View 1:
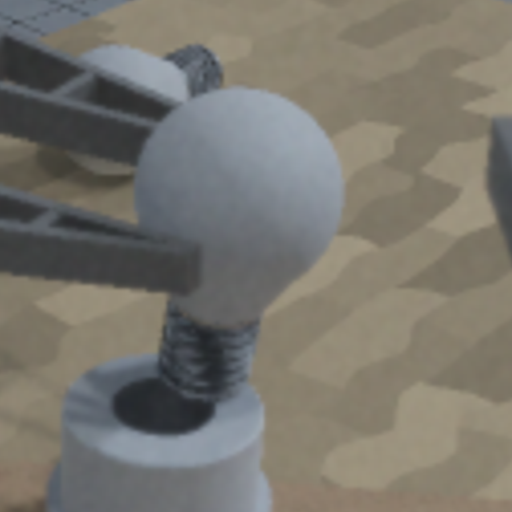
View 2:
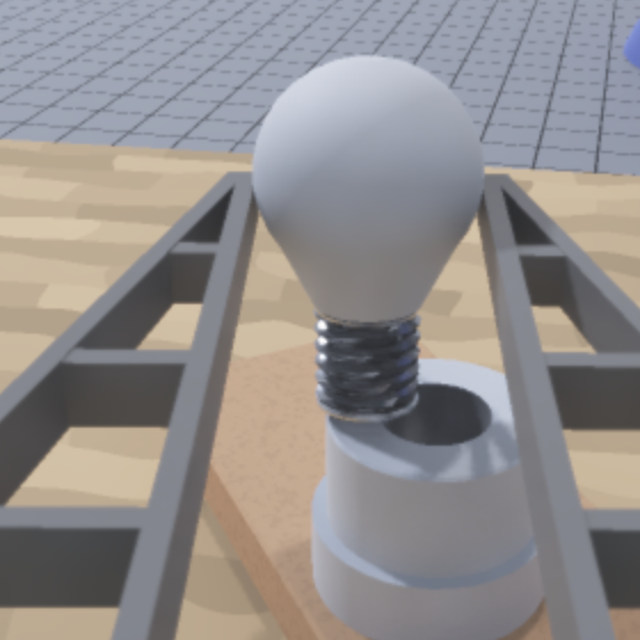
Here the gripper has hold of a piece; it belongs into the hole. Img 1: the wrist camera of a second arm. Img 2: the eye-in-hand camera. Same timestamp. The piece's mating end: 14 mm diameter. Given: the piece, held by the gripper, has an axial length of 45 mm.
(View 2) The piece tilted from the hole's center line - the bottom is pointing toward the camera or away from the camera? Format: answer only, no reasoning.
Toward
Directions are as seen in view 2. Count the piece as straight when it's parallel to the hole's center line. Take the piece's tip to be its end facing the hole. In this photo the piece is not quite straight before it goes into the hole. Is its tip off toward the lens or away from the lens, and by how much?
Toward the lens, 7°
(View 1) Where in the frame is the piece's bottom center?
(201, 374)
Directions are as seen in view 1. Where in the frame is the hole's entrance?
(163, 406)
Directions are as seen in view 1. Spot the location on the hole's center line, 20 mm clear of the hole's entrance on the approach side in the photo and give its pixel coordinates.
(169, 284)
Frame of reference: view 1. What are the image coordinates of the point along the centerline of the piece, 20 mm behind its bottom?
(224, 260)
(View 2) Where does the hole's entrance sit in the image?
(435, 413)
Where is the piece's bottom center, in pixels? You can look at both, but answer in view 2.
(367, 401)
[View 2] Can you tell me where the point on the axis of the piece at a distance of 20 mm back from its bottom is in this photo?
(368, 257)
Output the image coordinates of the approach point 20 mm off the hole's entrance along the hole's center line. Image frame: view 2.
(440, 276)
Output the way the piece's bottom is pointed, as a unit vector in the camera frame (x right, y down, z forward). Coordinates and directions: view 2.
[-0.01, 0.96, 0.29]
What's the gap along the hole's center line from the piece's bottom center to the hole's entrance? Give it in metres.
0.0009 m
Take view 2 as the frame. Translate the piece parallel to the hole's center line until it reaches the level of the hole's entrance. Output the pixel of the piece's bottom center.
(367, 407)
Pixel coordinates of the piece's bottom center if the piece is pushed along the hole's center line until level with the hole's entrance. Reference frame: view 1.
(201, 380)
